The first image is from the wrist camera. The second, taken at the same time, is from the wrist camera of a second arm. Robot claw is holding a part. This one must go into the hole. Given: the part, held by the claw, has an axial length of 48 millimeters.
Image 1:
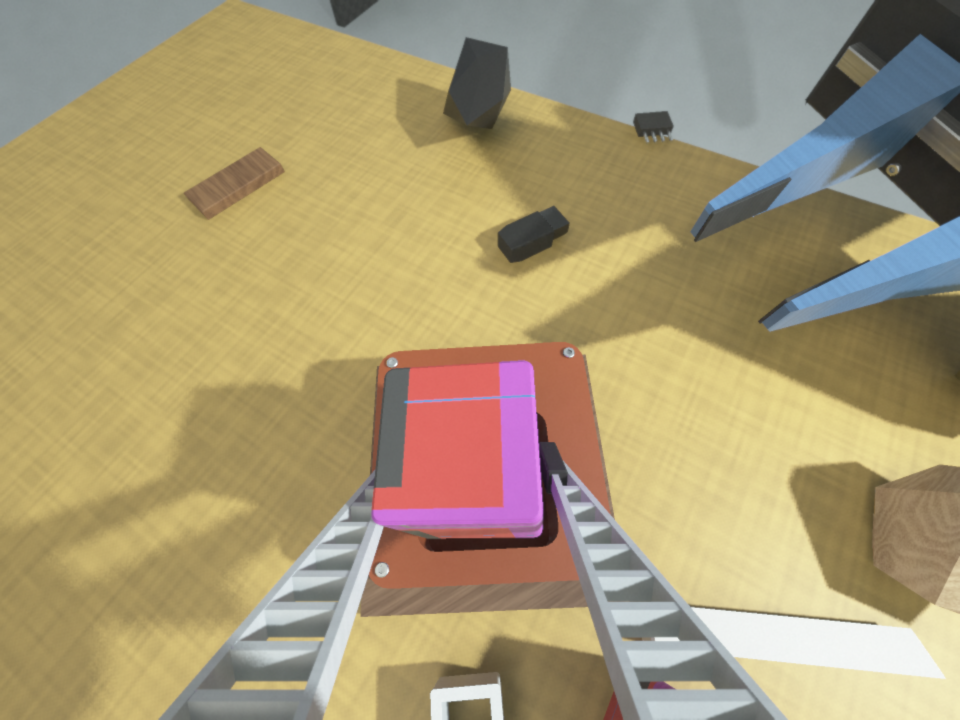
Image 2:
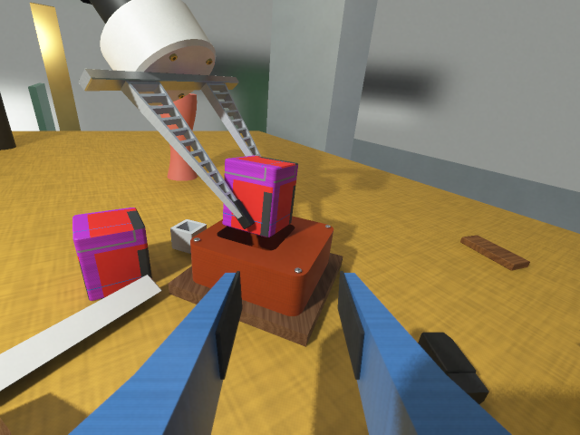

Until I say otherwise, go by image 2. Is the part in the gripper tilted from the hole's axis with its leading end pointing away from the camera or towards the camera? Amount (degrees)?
Towards, 5 degrees
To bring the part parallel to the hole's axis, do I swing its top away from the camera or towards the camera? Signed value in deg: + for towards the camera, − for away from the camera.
+5
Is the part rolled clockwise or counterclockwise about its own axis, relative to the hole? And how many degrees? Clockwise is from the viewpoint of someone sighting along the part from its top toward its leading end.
Clockwise, 2 degrees
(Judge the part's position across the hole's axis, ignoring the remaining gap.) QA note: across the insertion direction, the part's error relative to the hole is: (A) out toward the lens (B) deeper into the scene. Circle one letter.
B
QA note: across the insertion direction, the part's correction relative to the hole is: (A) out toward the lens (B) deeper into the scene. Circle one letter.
A
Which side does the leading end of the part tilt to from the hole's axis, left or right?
Left
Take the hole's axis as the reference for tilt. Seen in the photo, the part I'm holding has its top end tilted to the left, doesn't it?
No
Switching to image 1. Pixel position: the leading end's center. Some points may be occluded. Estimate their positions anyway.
(480, 475)
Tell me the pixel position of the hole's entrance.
(484, 476)
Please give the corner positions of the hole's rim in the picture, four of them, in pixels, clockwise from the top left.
(419, 415), (544, 409), (561, 546), (416, 552)
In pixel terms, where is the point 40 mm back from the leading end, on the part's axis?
(460, 444)
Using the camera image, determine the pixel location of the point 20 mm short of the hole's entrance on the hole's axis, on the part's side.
(483, 462)
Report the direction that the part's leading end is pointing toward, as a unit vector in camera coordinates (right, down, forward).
[0.14, 0.44, 0.89]
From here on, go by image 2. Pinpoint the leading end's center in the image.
(258, 223)
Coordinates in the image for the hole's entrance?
(257, 230)
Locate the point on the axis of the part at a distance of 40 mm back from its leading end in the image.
(262, 171)
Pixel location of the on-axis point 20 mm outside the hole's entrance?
(258, 206)
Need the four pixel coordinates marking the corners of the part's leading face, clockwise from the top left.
(222, 224), (250, 212), (290, 222), (268, 238)
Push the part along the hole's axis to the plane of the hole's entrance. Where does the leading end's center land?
(258, 229)
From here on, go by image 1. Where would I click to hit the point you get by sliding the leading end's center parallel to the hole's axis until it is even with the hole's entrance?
(480, 477)
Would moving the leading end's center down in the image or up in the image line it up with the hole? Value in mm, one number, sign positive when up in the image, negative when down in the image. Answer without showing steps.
+1
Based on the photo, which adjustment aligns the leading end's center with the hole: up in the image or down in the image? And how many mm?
Up, 1 mm
